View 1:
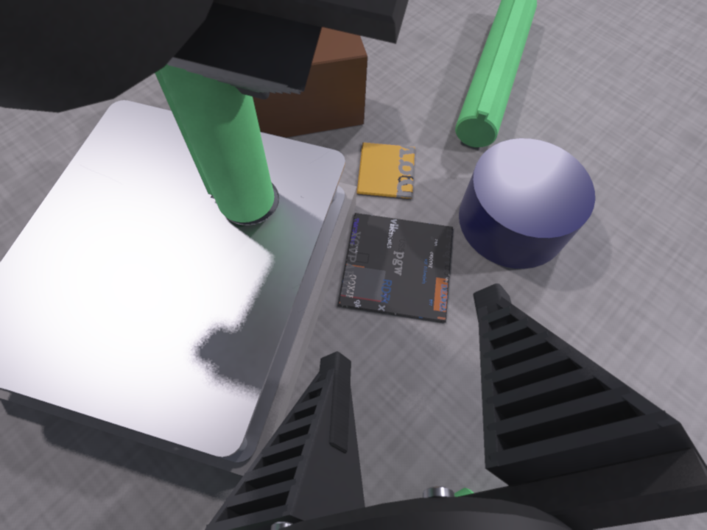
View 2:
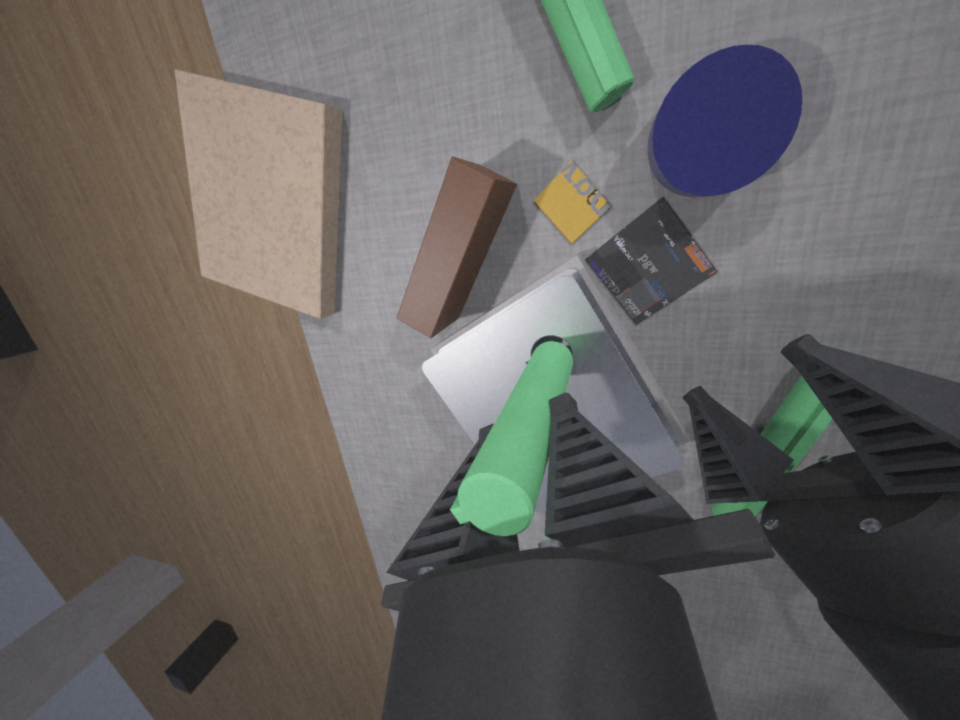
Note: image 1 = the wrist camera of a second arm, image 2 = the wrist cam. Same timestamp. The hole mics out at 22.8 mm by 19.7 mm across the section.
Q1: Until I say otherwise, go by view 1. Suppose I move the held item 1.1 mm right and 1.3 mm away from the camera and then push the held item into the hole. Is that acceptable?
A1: Yes. It's already straight, so go ahead.
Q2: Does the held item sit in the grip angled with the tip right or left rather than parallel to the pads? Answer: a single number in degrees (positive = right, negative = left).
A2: 0
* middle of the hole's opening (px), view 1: [249, 199]
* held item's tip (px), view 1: [246, 199]
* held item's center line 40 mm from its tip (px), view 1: [218, 114]
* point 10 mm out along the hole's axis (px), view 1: [244, 182]
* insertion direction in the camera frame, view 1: [-0.02, 0.45, 0.90]
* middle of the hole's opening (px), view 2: [551, 355]
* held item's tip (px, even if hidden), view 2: [552, 360]
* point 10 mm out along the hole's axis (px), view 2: [548, 363]
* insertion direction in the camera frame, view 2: [0.31, -0.38, 0.87]
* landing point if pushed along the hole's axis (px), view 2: [553, 358]
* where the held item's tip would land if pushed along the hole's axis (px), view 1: [247, 203]
